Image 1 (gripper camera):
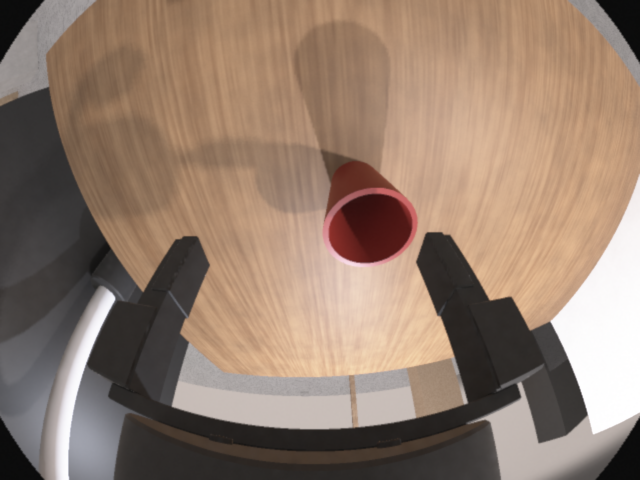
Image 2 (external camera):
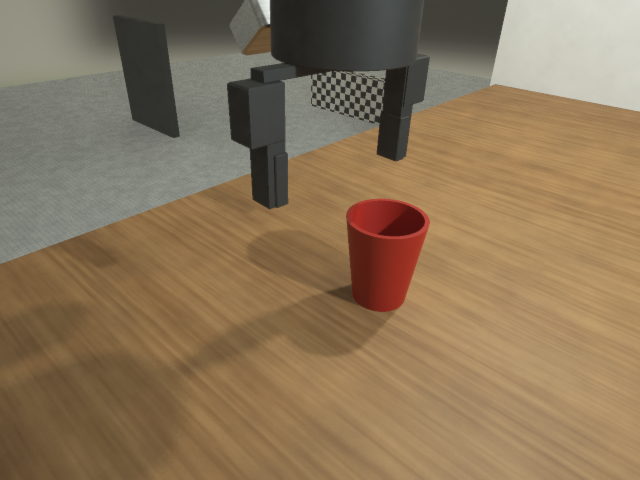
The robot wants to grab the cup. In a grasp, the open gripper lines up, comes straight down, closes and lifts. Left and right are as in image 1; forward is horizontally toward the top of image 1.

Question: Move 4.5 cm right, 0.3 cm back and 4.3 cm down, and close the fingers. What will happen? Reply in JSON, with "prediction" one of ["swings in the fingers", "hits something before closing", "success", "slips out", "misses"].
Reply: {"prediction": "success"}

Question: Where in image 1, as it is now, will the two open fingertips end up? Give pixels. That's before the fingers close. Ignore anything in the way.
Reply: (303, 206) and (454, 208)

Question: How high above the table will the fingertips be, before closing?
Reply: 6.6 cm
